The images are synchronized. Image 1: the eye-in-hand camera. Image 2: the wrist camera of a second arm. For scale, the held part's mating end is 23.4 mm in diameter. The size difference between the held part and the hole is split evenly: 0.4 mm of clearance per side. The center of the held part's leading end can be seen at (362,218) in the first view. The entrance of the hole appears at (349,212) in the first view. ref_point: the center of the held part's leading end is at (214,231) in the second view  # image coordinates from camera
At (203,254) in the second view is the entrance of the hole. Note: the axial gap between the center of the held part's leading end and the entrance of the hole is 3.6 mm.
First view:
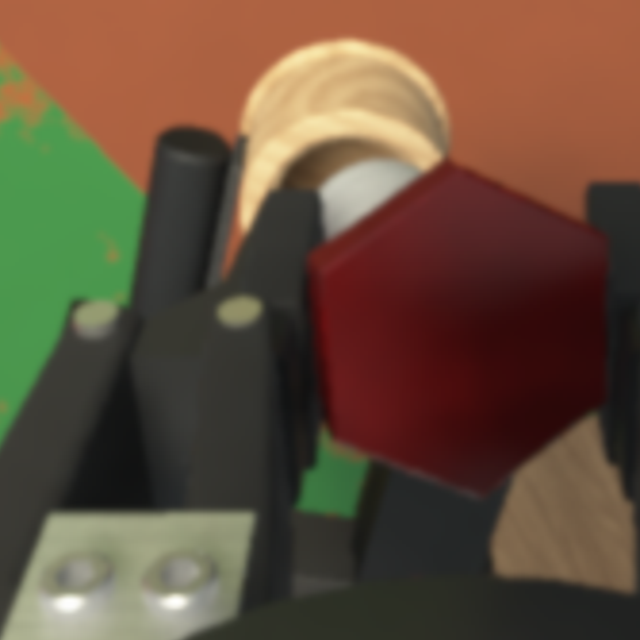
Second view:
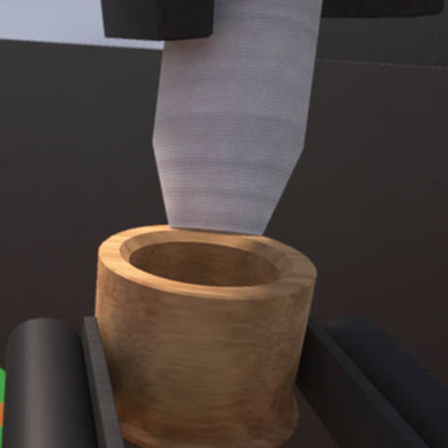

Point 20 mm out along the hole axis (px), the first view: (352,280)
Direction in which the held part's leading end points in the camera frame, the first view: [-0.24, -0.12, 0.96]
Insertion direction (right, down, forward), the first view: [-0.07, -0.41, 0.91]
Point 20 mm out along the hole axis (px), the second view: (218,131)
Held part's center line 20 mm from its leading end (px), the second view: (229,109)
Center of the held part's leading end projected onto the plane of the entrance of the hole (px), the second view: (211,252)
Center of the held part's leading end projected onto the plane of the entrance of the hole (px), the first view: (361,207)
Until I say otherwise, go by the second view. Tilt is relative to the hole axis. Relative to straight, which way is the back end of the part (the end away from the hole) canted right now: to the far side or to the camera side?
Far side
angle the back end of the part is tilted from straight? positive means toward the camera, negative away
-19°
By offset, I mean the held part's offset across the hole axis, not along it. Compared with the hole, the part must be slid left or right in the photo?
Left
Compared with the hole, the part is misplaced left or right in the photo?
Right
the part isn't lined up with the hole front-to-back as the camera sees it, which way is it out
back, away from the camera
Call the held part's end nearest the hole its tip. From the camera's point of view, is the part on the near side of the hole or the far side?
The far side.
